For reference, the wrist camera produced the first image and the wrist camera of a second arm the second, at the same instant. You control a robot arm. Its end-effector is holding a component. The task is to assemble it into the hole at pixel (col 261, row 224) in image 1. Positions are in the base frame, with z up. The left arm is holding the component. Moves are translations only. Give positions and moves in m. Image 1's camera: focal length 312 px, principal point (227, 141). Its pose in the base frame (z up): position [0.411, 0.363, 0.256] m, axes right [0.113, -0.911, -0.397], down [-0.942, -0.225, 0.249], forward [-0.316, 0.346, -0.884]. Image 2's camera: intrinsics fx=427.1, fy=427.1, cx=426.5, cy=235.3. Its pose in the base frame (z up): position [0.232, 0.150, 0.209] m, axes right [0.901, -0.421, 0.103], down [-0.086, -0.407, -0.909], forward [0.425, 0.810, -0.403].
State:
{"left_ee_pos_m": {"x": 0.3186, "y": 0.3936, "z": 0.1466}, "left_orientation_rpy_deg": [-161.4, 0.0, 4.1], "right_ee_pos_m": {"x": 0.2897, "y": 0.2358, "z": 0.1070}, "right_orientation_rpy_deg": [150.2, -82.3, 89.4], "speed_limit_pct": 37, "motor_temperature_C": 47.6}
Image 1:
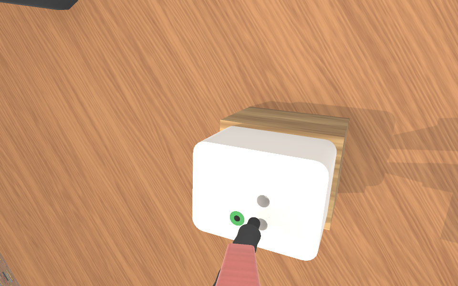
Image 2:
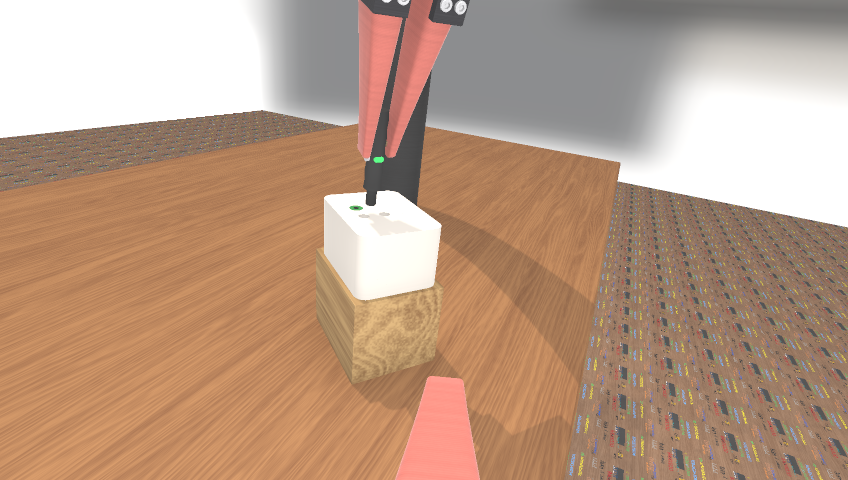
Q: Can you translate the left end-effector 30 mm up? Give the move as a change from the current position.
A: {"x": 0.0000, "y": 0.0000, "z": 0.0300}
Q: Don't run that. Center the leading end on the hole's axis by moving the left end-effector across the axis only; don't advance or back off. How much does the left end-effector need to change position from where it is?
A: {"x": -0.0047, "y": -0.0022, "z": 0.0000}
